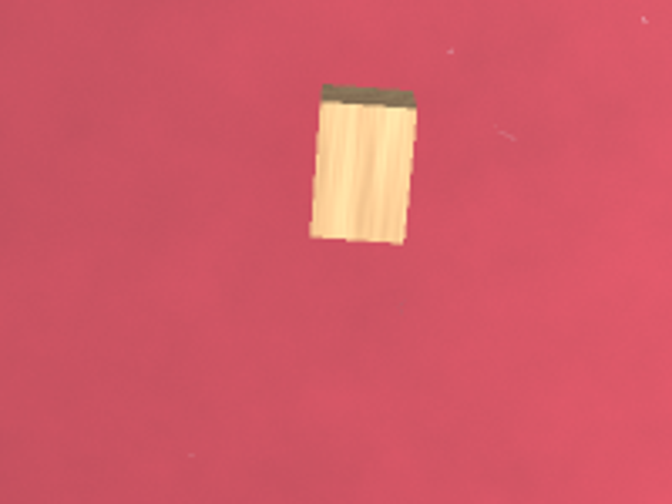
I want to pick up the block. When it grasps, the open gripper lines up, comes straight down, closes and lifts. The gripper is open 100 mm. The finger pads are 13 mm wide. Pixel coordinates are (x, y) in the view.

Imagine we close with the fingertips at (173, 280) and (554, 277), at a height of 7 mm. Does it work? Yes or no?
No
